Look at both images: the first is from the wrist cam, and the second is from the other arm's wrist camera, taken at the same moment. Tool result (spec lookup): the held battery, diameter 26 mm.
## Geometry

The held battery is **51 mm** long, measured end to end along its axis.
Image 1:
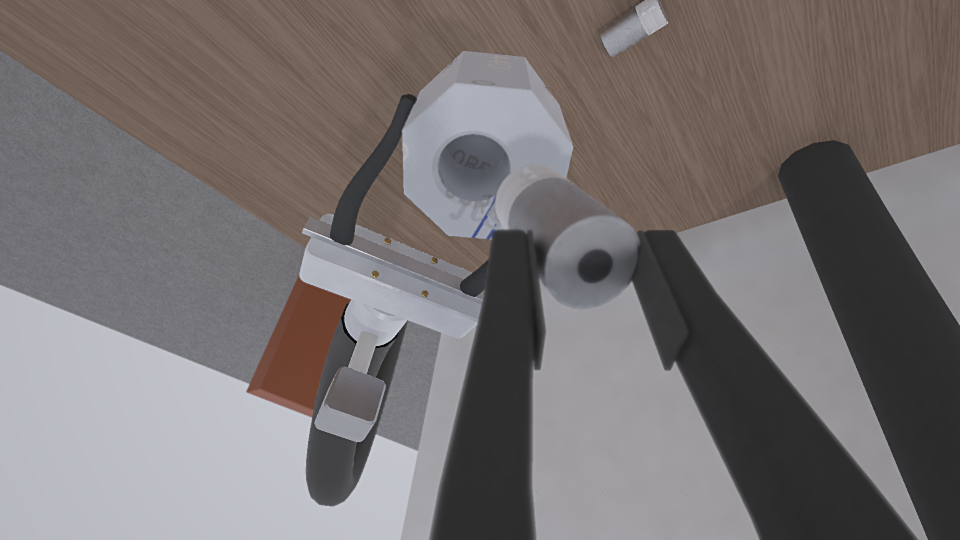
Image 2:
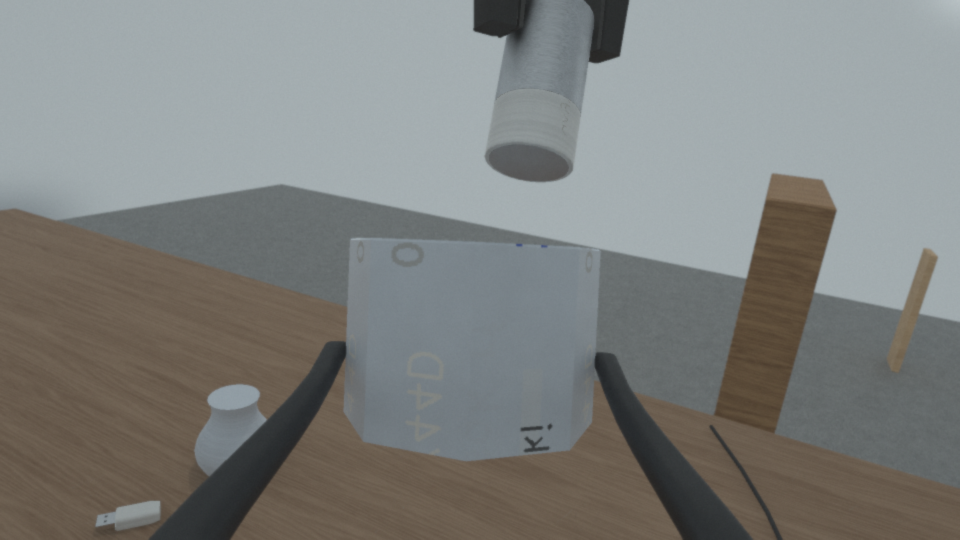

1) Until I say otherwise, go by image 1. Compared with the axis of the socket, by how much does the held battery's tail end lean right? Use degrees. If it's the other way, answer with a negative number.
14
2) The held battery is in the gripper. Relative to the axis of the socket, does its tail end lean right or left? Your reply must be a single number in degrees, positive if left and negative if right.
-14
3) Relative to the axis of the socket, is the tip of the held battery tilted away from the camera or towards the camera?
away
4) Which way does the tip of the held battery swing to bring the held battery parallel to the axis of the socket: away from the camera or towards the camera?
towards
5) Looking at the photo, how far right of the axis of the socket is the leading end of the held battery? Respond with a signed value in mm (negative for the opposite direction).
20.9
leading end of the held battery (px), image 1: (531, 200)
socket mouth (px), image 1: (473, 171)
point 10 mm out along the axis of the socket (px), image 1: (472, 183)
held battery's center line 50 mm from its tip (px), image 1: (594, 265)
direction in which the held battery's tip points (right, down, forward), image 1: [-0.22, -0.44, 0.87]
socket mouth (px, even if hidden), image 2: (461, 243)
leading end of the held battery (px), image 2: (528, 164)
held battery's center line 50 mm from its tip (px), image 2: (552, 18)
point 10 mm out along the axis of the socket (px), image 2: (463, 206)
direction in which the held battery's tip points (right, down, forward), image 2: [-0.17, 0.95, -0.25]
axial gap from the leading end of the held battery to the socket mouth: 23.8 mm
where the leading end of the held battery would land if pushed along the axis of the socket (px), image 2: (524, 246)
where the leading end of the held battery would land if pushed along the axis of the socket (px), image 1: (527, 170)
